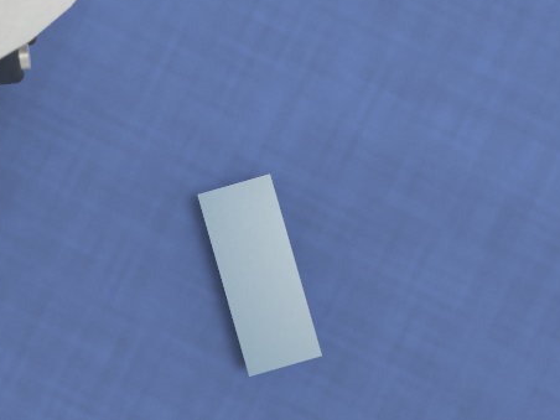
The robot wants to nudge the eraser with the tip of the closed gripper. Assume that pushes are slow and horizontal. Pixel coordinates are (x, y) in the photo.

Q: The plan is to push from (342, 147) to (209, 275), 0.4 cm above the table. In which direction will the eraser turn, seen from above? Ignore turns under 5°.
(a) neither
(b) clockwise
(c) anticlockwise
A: c
